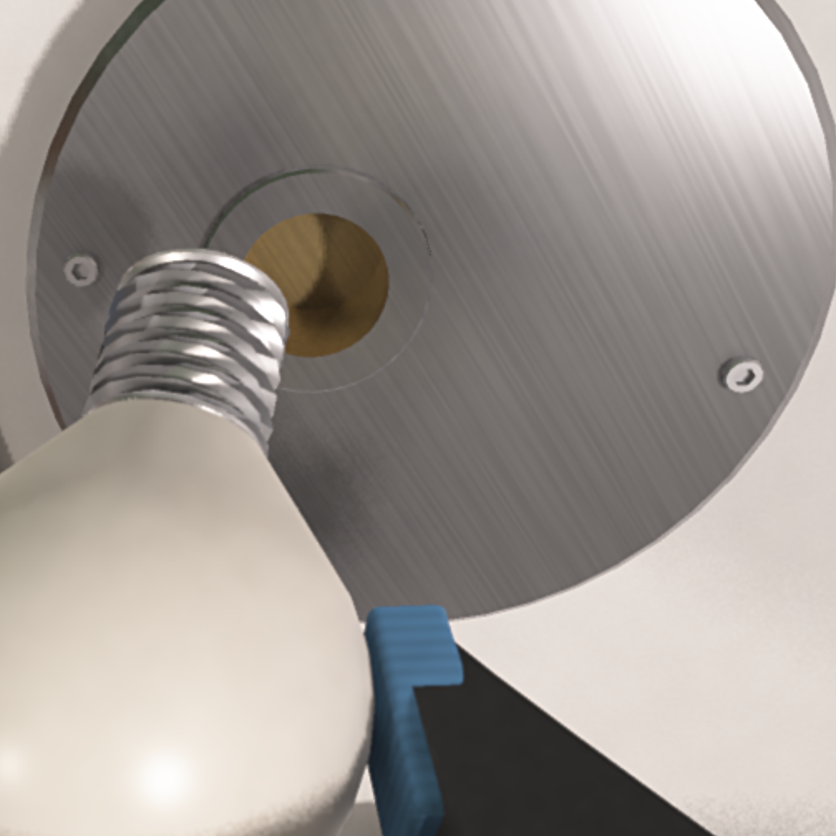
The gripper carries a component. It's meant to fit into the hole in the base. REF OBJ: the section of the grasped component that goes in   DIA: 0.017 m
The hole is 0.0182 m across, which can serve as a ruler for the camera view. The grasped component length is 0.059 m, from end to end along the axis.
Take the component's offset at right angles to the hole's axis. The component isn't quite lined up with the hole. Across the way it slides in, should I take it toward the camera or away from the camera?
away
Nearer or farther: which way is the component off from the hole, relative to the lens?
Nearer
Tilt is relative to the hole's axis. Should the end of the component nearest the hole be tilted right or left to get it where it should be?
left
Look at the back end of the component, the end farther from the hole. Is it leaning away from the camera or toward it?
Away
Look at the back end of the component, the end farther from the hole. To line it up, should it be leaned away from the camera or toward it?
Toward it
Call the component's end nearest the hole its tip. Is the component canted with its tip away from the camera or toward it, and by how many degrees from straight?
Tip toward the camera, 29.5°
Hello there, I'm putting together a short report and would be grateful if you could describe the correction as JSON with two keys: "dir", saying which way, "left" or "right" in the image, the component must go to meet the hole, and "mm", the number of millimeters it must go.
{"dir": "right", "mm": 11.2}
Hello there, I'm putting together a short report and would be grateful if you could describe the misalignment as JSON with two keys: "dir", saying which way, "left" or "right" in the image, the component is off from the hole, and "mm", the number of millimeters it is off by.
{"dir": "left", "mm": 11.2}
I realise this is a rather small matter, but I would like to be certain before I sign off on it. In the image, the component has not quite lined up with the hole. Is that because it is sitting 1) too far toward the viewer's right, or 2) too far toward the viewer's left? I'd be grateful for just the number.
2
